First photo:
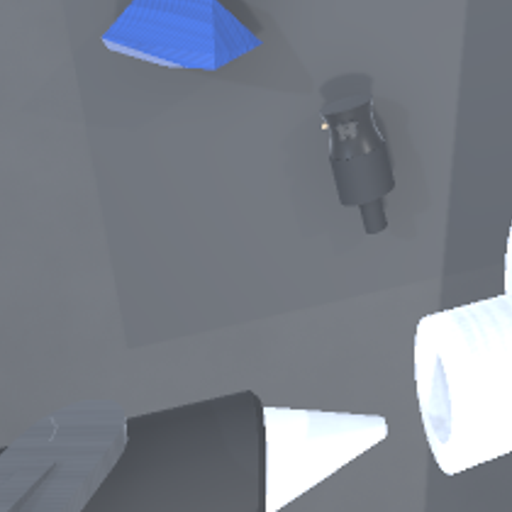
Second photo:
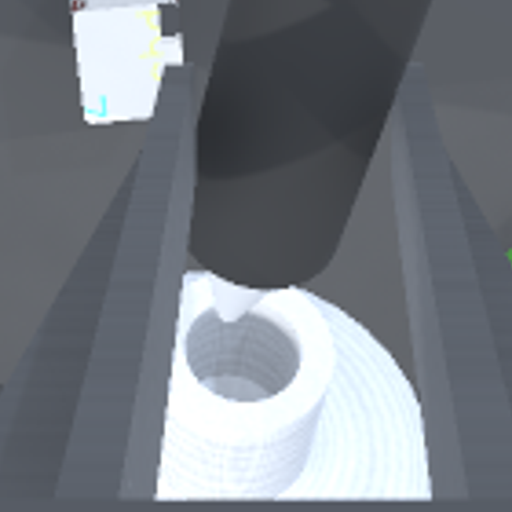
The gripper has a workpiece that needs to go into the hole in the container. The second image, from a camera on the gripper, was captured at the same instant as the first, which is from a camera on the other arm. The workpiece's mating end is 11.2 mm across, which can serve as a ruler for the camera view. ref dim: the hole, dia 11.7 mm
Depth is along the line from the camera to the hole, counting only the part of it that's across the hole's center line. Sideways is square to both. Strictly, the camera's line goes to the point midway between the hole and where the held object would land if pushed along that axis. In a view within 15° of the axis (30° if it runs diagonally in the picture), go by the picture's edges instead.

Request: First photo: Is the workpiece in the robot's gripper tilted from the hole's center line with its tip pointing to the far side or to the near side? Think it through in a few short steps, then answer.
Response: If it were straight, the workpiece would be seen about 77° from end-on
It's seen about 74° from end-on
Its tail end leans 77 - 74 = 3° to the near side, so its tip points to the far side
Answer: far side
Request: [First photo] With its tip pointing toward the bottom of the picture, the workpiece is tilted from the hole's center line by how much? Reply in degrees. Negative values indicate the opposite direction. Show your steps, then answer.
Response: Tip at (383, 426)
20 mm back along its center line: (215, 474)
If it were straight, that would be at (214, 485)
The difference has a component of 10.5 px toward the top of the picture
At about 10.52 px/mm, that's 10.5 / 10.52 = 1.0 mm
Its tail end leans asin(1.0 / 20) = 3° that way, so its tip points toward the bottom of the picture
Answer: 3
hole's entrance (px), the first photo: (436, 392)
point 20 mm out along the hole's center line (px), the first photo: (279, 444)
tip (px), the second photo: (228, 312)
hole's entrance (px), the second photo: (243, 349)
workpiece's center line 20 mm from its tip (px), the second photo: (266, 194)
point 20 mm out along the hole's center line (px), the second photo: (266, 236)
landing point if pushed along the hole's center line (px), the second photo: (221, 350)
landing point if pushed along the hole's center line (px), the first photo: (436, 408)
